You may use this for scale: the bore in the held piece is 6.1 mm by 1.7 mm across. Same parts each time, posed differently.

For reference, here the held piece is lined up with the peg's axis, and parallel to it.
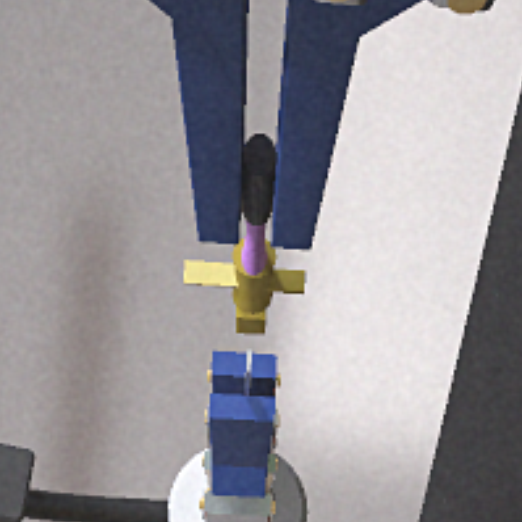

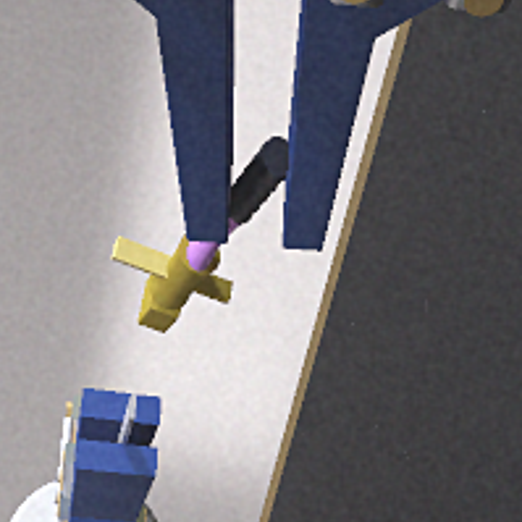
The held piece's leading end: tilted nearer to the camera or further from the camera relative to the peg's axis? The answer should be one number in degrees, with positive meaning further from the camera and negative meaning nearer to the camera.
-4
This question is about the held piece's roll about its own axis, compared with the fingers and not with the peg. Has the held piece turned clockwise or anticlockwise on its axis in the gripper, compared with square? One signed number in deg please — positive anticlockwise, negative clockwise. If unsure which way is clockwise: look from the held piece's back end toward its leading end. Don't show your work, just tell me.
-7
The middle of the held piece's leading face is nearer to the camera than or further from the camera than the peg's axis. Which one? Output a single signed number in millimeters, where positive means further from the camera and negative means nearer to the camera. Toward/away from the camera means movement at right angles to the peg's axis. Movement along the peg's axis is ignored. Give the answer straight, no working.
23.4
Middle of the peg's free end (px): [132, 406]
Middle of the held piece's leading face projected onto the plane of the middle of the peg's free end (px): [155, 309]

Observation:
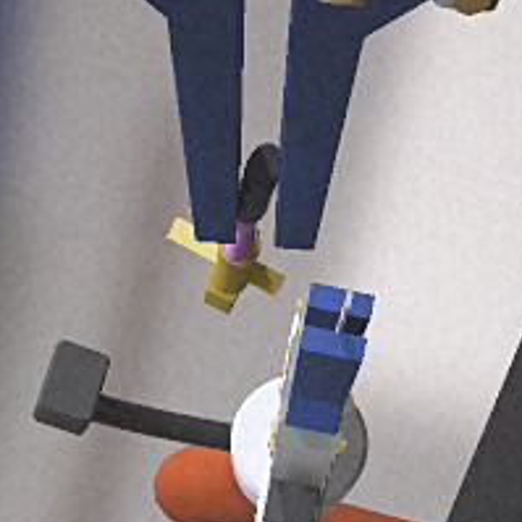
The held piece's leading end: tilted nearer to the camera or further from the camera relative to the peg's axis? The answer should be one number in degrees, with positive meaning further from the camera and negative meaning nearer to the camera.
1
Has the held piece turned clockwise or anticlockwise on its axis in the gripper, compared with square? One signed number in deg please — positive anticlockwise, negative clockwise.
-23
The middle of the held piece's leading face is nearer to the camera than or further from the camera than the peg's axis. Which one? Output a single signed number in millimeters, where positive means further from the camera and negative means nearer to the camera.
-12.9
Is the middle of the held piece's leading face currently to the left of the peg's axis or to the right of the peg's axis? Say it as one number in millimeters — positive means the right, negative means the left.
-30.3
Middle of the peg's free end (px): [349, 297]
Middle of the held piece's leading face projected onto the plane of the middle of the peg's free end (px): [228, 326]
